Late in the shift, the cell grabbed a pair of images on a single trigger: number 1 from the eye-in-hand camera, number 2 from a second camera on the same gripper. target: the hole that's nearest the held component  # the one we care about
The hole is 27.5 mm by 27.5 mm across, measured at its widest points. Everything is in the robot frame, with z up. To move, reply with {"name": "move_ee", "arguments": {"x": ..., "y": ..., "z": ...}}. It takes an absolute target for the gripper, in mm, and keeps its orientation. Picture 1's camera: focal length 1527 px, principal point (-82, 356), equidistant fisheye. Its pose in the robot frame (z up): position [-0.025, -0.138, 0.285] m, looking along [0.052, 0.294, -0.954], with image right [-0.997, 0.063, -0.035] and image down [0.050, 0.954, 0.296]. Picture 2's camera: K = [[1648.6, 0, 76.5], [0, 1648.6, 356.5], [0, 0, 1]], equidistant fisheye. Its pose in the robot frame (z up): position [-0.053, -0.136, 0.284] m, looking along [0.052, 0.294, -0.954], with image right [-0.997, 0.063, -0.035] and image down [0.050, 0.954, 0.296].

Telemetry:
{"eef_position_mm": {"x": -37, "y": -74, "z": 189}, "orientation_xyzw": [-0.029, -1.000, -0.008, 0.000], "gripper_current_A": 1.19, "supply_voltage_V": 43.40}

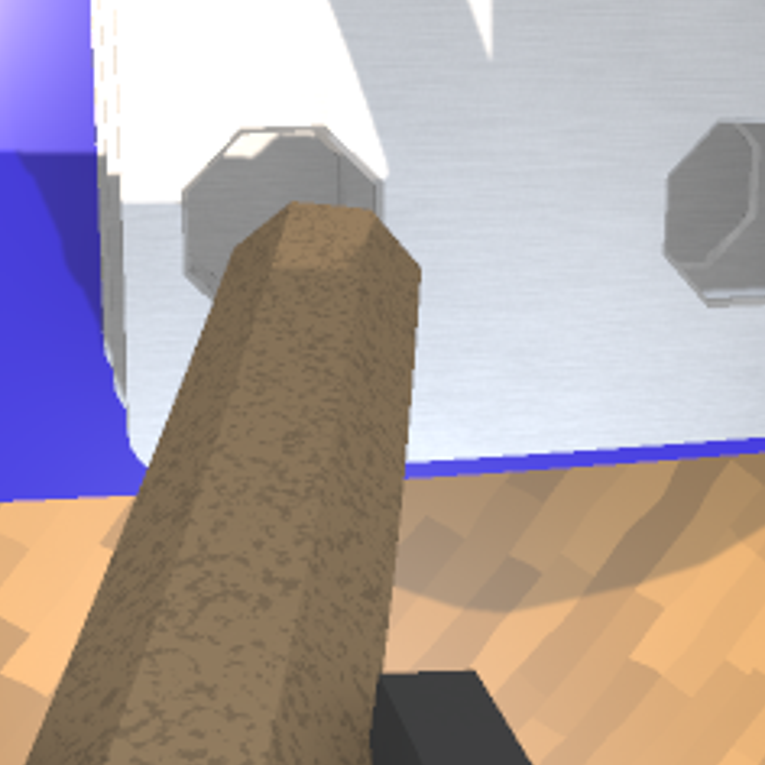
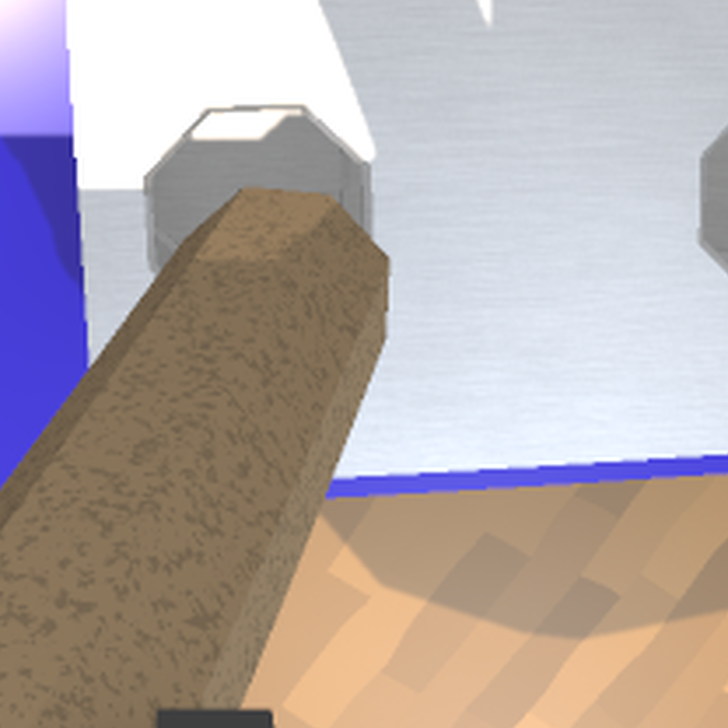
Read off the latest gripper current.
1.19 A
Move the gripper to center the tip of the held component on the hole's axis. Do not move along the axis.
{"name": "move_ee", "arguments": {"x": -35, "y": -78, "z": 189}}
